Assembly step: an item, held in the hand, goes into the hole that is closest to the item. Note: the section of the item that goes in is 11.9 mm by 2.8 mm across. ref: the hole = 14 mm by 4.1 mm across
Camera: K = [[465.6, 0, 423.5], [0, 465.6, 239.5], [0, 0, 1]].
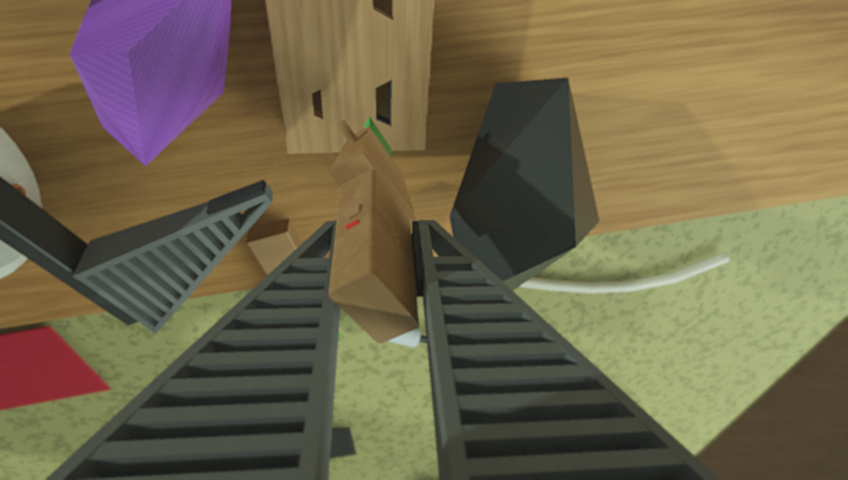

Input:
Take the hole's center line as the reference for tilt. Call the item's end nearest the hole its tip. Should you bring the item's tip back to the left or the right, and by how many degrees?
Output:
The left, 4°
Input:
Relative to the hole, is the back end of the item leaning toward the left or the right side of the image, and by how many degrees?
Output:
Toward the left side, 4 degrees
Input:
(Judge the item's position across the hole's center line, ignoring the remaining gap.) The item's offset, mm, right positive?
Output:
-3.7 mm
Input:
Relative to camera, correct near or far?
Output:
Near
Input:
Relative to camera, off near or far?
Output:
Far
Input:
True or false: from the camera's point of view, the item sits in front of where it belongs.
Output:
False
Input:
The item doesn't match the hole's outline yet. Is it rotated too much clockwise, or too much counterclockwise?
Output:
It's rotated too much counterclockwise.
